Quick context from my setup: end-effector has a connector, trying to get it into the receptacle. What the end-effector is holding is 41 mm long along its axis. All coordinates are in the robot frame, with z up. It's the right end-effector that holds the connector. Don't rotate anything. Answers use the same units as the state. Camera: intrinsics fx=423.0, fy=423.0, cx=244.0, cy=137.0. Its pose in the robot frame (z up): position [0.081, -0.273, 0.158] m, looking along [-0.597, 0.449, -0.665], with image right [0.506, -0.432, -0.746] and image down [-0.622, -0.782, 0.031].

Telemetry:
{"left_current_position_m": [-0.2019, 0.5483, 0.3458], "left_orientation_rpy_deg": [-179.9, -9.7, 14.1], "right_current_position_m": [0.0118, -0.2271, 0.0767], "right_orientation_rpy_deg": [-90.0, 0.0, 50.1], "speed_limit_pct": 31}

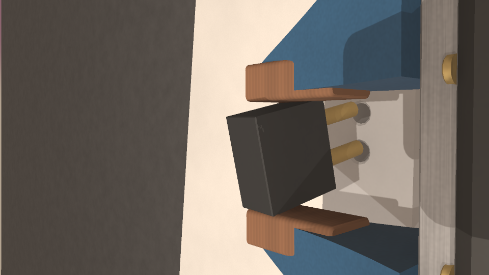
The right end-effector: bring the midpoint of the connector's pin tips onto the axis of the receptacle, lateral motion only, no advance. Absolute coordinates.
[0.0107, -0.2279, 0.0767]
